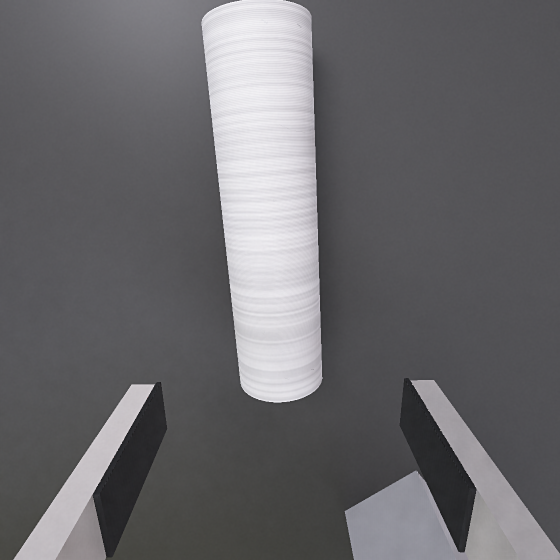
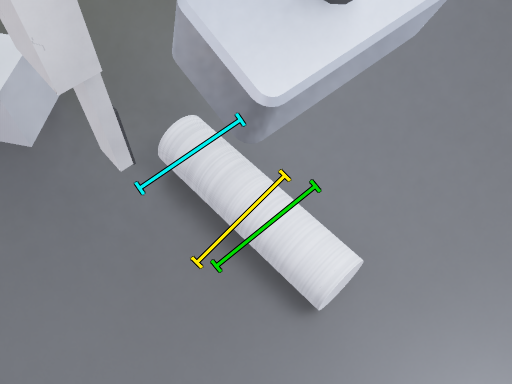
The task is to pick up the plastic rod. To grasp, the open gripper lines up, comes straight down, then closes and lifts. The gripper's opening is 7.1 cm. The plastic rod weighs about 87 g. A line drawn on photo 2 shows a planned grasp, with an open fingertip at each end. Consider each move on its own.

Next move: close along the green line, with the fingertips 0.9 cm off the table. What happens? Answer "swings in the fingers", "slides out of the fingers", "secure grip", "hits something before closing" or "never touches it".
secure grip

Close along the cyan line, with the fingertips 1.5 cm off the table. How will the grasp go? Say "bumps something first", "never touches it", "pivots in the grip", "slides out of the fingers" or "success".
success
